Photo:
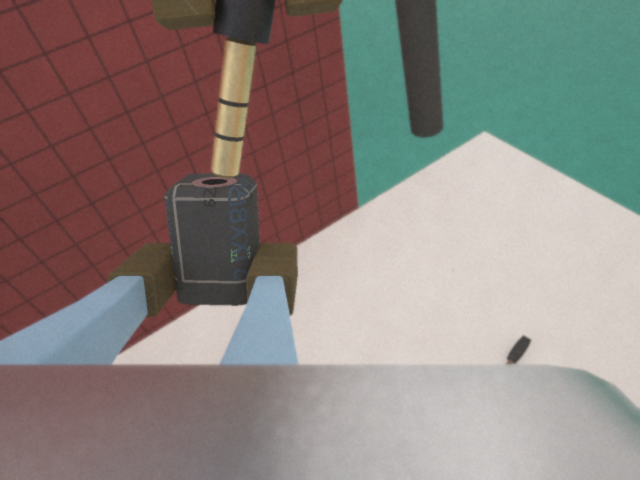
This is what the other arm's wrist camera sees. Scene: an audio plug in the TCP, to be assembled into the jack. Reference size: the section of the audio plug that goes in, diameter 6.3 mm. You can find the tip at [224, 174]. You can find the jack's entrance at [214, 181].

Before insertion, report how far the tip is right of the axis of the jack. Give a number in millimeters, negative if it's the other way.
2
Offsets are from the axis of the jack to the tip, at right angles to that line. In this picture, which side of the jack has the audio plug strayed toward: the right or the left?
It has strayed toward the right.
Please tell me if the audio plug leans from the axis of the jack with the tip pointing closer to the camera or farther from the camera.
Farther
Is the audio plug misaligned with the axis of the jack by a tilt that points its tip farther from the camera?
Yes
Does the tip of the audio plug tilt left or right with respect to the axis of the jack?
Left
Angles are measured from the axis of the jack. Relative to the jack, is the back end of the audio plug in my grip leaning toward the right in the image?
Yes
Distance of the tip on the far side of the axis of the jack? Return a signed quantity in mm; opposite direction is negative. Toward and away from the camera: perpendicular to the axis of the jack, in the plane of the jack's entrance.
-10
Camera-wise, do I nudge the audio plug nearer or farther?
farther
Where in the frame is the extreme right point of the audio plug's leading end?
[233, 176]
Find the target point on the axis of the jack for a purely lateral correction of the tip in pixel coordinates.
[213, 167]
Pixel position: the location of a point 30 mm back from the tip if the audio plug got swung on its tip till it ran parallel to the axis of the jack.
[213, 34]
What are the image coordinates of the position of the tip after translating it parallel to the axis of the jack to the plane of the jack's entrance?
[225, 190]
